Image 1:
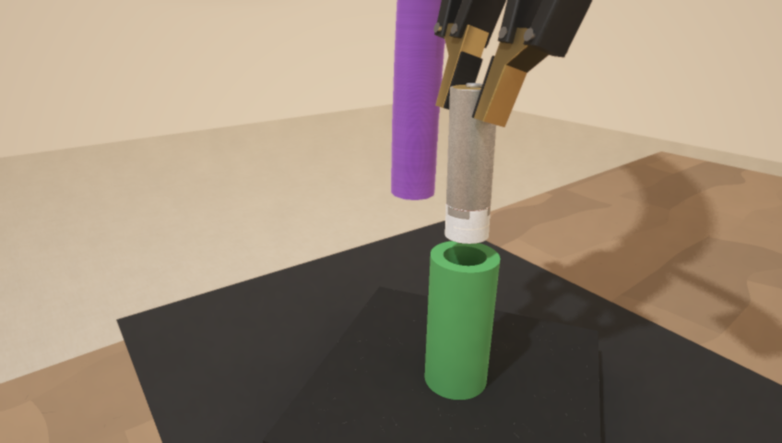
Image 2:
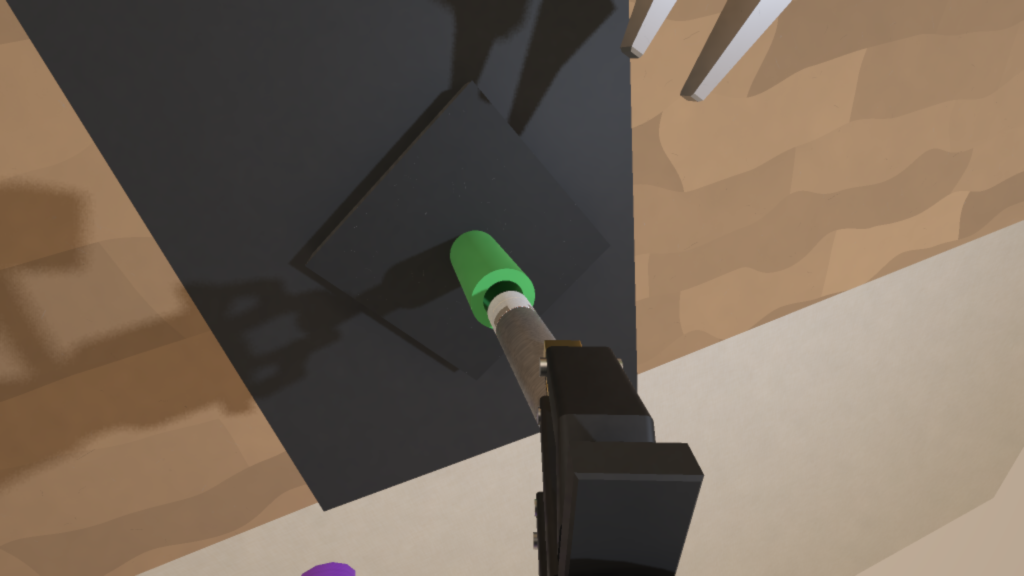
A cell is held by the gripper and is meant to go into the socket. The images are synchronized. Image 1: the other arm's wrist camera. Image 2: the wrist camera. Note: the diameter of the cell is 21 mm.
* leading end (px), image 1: (466, 235)
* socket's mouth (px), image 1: (464, 255)
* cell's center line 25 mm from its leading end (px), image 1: (469, 186)
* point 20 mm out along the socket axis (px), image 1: (467, 218)
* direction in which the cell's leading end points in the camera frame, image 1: [0.01, 0.93, 0.37]
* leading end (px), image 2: (508, 310)
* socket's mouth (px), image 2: (503, 299)
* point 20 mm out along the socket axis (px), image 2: (515, 317)
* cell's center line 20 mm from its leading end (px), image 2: (520, 331)
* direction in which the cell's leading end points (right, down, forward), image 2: [-0.28, -0.42, 0.86]
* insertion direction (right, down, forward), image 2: [-0.28, -0.38, 0.88]
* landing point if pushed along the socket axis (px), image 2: (502, 301)
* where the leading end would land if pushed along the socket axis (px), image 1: (465, 254)
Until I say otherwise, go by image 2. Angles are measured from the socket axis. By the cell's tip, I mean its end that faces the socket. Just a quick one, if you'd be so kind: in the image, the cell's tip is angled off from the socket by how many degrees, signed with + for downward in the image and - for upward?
-2°
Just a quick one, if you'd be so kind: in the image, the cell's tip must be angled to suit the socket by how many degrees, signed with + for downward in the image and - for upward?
+2°
